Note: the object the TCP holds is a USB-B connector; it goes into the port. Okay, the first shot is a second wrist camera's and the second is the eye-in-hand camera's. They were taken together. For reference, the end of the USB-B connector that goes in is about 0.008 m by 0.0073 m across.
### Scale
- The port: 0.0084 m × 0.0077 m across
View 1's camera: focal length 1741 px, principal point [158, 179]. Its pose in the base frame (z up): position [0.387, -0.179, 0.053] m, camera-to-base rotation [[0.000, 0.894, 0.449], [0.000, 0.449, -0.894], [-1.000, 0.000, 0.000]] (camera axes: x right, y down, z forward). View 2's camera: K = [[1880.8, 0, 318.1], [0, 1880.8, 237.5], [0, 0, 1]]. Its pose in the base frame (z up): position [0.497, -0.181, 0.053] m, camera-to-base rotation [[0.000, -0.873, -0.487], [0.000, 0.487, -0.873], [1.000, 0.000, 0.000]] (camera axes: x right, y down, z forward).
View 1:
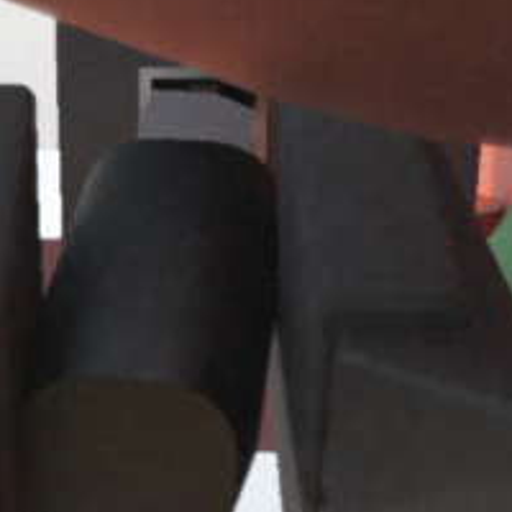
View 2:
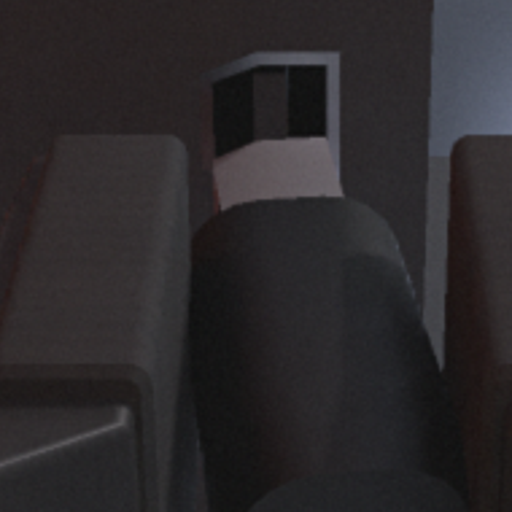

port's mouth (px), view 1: [202, 130]
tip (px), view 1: [204, 143]
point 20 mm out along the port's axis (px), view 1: [209, 262]
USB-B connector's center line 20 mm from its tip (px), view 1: [169, 286]
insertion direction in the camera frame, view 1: [0.00, -0.45, 0.89]
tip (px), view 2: [269, 194]
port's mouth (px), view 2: [270, 121]
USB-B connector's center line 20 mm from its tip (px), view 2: [306, 358]
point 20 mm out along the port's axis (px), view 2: [262, 270]
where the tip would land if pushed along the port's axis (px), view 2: [271, 149]
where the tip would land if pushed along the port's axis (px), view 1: [202, 104]
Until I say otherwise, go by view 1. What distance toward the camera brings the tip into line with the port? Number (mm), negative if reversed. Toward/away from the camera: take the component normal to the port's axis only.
-2.1
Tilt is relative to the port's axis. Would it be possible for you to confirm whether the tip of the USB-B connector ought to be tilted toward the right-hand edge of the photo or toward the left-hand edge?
It ought to be tilted toward the left-hand edge.
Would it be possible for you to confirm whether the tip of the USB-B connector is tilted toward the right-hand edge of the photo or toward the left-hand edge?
It is tilted toward the right-hand edge.
